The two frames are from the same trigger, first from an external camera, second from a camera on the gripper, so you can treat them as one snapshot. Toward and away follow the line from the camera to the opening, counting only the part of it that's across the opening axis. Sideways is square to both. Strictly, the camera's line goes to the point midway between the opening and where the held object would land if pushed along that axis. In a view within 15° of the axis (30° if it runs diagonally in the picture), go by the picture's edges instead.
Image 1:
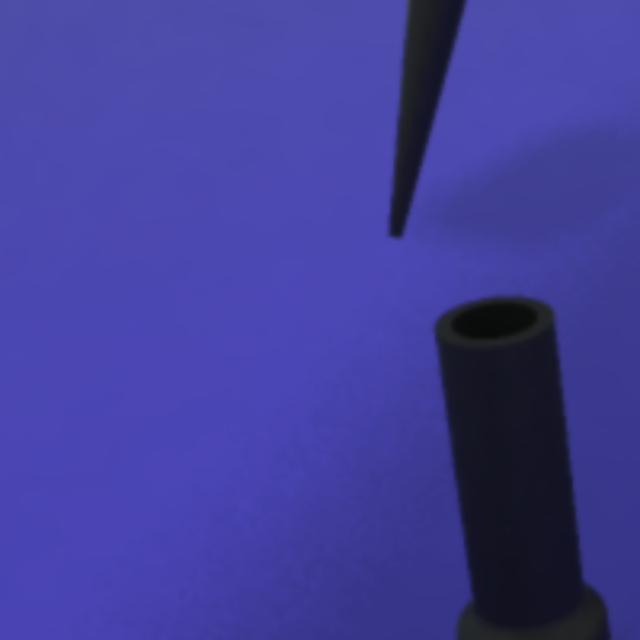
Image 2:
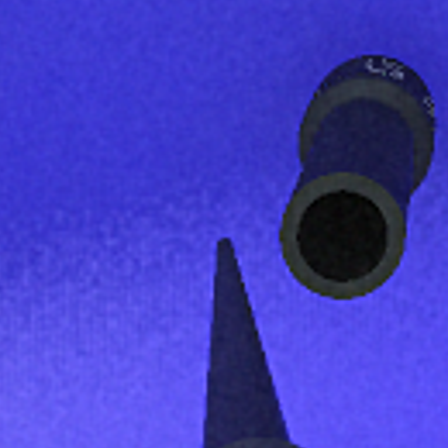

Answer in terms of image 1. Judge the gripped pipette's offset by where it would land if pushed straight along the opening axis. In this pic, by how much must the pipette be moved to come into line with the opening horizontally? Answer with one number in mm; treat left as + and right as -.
-12.9 mm
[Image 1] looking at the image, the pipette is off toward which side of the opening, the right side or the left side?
the left side
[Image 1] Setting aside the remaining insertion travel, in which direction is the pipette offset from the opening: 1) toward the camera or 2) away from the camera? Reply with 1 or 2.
1
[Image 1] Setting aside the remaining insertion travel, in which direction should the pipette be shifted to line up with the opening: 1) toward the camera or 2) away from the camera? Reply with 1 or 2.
2
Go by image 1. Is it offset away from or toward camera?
Toward
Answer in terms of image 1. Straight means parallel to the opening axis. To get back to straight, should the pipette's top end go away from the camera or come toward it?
Toward
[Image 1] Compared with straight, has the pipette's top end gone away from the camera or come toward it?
Away
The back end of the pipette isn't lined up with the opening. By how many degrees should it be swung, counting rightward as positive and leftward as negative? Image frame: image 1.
-17°
